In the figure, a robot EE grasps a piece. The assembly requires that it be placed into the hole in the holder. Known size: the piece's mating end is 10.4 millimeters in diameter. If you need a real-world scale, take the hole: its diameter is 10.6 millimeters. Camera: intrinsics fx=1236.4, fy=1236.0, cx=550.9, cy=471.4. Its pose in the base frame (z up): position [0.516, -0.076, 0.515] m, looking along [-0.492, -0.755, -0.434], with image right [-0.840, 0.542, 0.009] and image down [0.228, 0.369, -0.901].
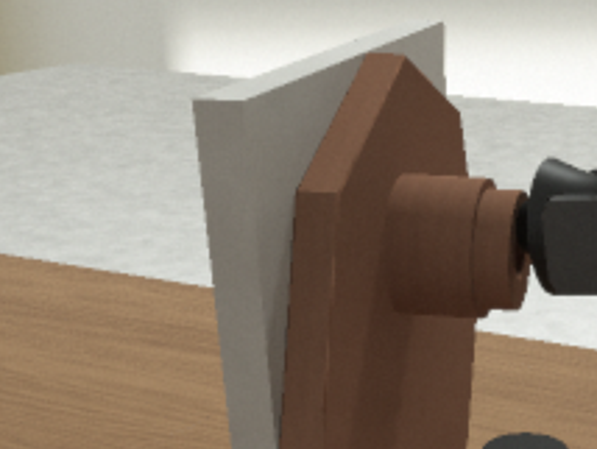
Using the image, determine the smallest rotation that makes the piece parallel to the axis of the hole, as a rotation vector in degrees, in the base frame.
[-5, -5, 11]

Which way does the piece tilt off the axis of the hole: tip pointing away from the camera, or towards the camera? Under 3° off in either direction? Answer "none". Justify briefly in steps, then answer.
If it were straight, the piece would be seen about 79° from end-on
It's seen about 67° from end-on
Its rear end leans 79 - 67 = 12° towards the camera, so its tip points away from the camera
So: away

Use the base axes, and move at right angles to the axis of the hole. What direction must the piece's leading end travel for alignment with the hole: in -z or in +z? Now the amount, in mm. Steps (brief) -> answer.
Move down in the image ≈ 4.6 mm, along [0.18, 0.19, -0.96]
Move away from the camera ≈ 1.7 mm, along [-0.66, -0.70, -0.27]
z: 4.6 × -0.96 + 1.7 × -0.27 = -4.9 mm
So: -z, 4.9 mm

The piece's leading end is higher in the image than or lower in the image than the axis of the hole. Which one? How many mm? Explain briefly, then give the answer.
Tip at (526, 227), hole at (520, 251)
Gap along the axis ≈ 1.2 mm
Pushed straight in, it lands at (520, 227)
Its miss has a component of 23.9 px up in the image
Scale that way ≈ 5.2 px/mm
Offset = 23.9 / 5.2 = 4.6 mm
So: higher, 4.6 mm

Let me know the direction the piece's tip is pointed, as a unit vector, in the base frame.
[0.58, -0.81, -0.12]

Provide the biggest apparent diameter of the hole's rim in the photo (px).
54 px

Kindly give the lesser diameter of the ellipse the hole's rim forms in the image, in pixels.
10 px

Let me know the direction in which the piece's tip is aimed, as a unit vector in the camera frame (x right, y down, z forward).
[-0.93, -0.06, 0.38]

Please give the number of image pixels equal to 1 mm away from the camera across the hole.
1.0
